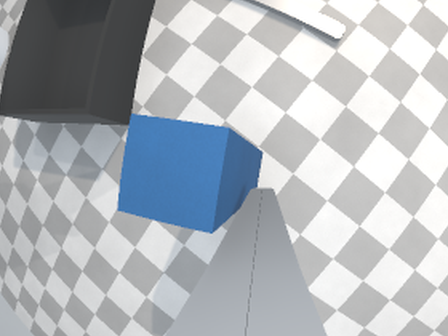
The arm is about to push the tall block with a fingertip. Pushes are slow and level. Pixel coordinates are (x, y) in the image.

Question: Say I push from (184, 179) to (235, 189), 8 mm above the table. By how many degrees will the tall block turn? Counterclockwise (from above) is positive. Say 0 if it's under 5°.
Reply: 48
